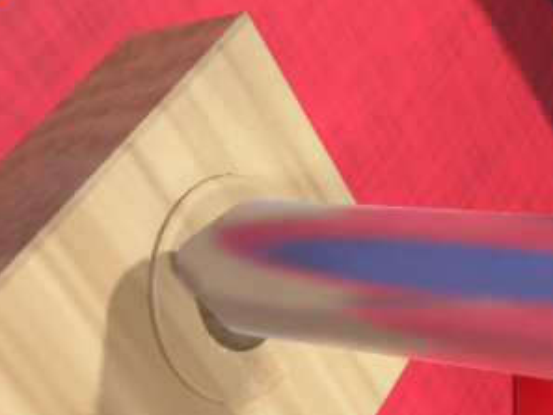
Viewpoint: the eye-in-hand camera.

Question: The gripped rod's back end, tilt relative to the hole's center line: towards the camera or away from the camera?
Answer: away
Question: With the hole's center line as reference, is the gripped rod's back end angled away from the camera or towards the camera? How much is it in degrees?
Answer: away, 3 degrees
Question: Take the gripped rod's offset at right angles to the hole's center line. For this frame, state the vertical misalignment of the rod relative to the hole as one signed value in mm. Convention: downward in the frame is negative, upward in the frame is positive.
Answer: +2.8 mm
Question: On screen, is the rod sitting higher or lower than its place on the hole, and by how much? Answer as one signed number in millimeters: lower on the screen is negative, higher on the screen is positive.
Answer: +2.8 mm
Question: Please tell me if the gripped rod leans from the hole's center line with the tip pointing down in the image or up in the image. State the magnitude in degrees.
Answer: up, 5 degrees
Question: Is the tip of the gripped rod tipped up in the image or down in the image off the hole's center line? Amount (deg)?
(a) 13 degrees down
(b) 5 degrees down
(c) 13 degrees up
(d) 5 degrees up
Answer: d
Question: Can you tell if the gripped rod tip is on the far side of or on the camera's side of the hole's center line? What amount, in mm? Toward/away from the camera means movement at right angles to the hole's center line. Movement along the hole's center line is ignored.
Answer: camera's side, 9.7 mm
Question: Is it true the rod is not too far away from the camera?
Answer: Yes
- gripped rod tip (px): (193, 261)
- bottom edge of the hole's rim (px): (242, 351)
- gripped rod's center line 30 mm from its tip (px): (455, 287)
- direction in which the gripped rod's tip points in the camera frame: [-0.78, -0.05, 0.63]
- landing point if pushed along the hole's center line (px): (172, 261)
